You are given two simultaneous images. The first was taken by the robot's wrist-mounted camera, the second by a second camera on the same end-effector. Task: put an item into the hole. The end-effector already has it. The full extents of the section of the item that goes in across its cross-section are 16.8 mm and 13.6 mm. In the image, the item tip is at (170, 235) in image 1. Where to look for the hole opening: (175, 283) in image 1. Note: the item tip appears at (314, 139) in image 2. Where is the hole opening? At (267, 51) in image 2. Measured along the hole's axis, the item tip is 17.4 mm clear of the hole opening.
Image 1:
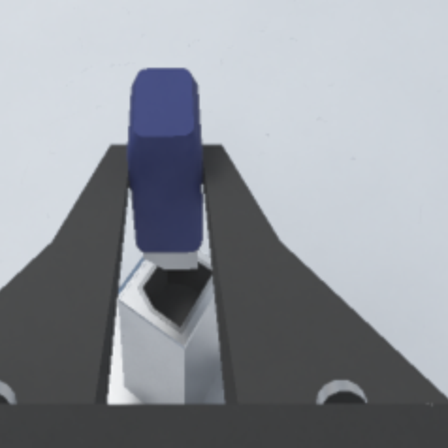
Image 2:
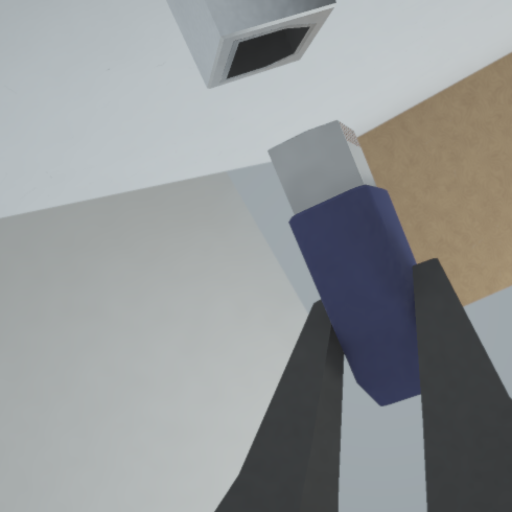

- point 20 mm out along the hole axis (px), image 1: (175, 231)
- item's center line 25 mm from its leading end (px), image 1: (167, 175)
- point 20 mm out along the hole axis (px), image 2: (312, 155)
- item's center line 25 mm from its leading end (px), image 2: (364, 260)
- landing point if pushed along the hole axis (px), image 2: (275, 48)
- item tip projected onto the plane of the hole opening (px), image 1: (171, 280)

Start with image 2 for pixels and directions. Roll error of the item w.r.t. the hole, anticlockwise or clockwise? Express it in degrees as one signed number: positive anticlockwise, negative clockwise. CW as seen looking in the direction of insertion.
34

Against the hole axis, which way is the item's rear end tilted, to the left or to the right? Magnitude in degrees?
1 degree left

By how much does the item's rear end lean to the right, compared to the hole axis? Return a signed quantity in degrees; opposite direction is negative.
-1

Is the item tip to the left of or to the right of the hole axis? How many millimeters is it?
1.5 mm right

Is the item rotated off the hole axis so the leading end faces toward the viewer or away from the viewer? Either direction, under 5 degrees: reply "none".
away

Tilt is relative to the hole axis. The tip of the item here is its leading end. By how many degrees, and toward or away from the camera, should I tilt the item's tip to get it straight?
7 degrees, toward the camera.

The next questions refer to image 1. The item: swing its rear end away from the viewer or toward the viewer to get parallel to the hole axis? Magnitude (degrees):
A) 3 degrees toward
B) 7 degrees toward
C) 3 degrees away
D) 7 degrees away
D

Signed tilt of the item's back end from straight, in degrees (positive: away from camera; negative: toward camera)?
-7°
